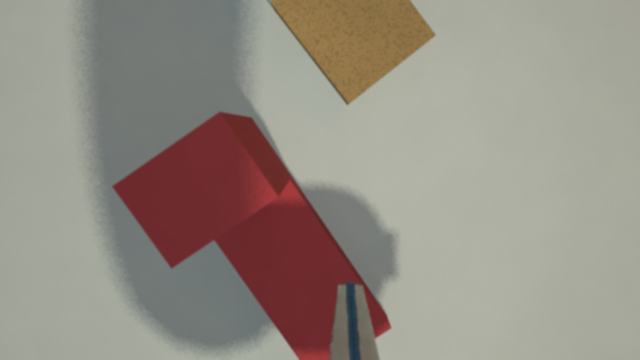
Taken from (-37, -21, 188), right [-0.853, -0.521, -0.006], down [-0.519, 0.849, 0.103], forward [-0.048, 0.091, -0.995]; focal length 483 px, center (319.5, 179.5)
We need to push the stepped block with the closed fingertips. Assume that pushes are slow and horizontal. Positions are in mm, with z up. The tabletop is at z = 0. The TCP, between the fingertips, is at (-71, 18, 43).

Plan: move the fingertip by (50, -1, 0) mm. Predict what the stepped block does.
It slides along with almost no turn.

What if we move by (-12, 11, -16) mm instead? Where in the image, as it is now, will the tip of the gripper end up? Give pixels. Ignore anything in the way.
(359, 322)

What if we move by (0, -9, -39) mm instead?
(355, 242)

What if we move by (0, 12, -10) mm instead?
(328, 315)

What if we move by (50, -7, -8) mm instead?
(226, 191)
